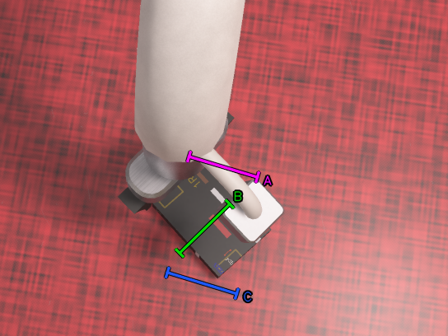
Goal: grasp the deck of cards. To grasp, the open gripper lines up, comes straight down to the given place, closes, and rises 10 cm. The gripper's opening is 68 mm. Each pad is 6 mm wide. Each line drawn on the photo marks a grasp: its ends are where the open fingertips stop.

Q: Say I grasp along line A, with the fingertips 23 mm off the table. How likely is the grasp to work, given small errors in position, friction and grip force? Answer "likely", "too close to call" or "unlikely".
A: unlikely
